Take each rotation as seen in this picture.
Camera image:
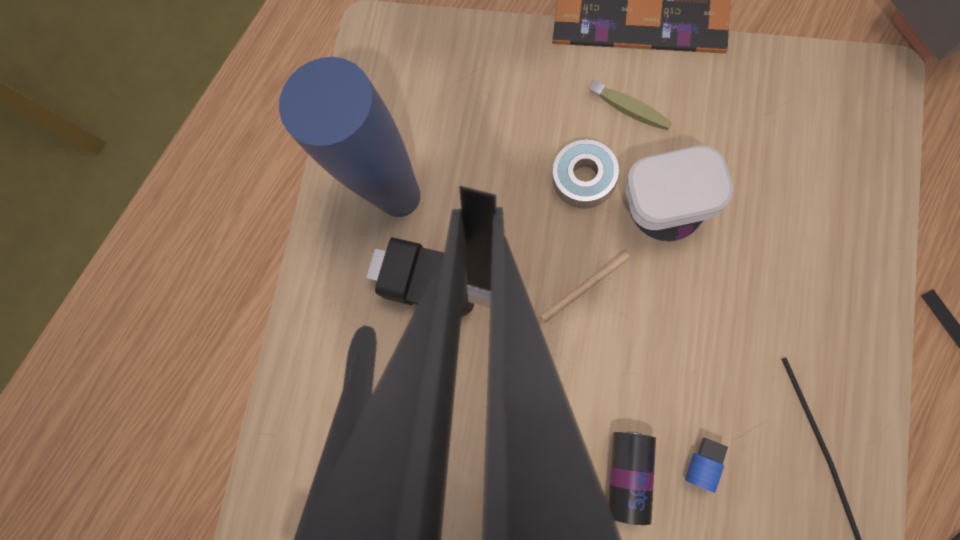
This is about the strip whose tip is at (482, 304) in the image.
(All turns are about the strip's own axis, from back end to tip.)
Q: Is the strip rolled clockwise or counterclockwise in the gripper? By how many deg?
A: 18 degrees clockwise
